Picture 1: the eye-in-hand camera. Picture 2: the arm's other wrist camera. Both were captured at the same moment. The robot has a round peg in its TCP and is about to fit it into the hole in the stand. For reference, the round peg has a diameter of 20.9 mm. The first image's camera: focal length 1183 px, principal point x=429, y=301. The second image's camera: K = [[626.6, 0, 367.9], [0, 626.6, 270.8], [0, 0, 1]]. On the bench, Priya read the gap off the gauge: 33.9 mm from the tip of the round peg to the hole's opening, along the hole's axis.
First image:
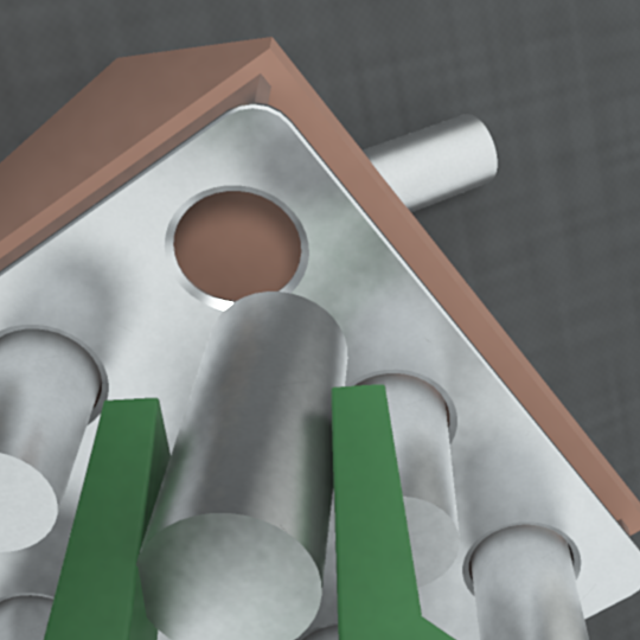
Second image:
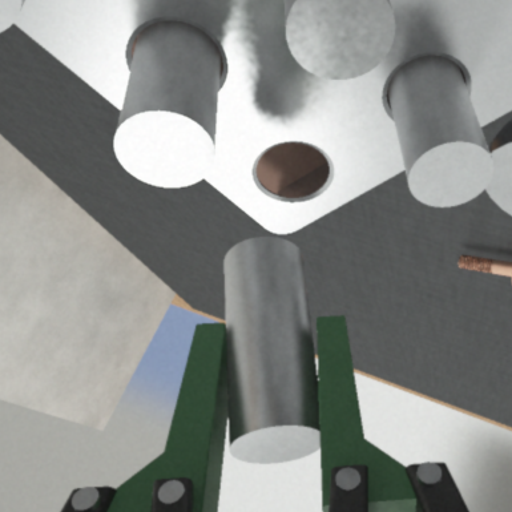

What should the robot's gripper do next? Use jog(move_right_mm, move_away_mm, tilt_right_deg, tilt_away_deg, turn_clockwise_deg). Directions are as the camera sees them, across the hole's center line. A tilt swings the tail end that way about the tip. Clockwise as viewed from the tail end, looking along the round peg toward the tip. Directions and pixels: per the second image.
jog(9.0, -1.0, -3, -2, 0)
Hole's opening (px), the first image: x=237, y=250
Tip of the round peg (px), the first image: x=277, y=353
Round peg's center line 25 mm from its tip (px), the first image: x=257, y=450
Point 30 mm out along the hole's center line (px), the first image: x=219, y=343
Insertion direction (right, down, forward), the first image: [-0.05, -0.51, 0.86]
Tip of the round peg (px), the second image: x=264, y=261
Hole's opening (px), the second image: x=293, y=173
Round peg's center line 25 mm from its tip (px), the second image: x=270, y=342
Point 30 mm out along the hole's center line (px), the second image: x=297, y=247
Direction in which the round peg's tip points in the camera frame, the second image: [-0.16, -0.79, 0.59]
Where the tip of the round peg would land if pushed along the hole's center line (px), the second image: x=263, y=176
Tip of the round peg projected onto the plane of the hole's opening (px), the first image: x=289, y=246

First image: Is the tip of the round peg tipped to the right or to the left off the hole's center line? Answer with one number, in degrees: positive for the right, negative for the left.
3

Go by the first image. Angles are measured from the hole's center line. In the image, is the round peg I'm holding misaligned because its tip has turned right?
Yes

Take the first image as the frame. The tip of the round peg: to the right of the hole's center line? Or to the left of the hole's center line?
Right
